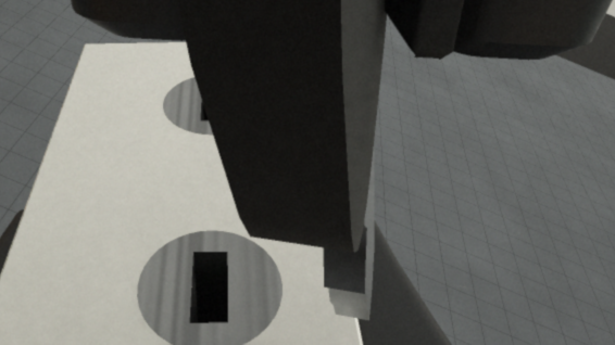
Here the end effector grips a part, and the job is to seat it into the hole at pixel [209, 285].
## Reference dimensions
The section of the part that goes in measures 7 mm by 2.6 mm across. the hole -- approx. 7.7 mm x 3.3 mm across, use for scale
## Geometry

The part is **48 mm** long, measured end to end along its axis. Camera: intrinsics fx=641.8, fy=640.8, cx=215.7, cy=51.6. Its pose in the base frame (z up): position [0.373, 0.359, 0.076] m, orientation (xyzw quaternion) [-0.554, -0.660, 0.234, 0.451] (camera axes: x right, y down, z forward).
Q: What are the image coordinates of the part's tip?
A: [353, 304]
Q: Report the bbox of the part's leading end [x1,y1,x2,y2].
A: [335, 288, 371, 320]
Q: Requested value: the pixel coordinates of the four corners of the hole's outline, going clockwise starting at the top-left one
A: [193, 252], [227, 251], [228, 323], [189, 323]
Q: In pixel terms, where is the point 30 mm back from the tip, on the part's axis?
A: [338, 53]
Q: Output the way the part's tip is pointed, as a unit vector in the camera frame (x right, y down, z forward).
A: [0.18, 0.67, 0.72]
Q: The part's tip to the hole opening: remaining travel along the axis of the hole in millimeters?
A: 3.9 mm
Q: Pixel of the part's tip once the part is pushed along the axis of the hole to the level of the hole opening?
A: [349, 334]
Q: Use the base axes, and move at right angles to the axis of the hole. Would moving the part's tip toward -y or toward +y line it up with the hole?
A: -y
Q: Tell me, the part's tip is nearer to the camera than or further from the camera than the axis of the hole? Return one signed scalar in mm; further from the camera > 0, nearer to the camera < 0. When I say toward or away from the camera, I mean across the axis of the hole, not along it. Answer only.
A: -3.8
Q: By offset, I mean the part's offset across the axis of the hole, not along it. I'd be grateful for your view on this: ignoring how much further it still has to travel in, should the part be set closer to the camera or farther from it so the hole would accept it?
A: farther
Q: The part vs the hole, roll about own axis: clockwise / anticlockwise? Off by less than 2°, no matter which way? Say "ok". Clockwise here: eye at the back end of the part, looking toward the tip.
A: clockwise
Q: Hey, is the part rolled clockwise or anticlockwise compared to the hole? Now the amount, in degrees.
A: clockwise, 15°
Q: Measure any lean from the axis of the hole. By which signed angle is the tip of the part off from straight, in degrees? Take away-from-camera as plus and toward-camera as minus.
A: +17°
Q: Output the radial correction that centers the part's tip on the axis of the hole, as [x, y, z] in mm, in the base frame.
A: [-5.3, -10.7, -4.1]
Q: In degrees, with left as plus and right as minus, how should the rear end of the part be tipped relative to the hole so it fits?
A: -7°
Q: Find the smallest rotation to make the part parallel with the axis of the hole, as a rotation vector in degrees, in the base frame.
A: [-9, -15, -6]
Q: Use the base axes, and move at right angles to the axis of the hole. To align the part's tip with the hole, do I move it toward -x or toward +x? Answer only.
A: -x
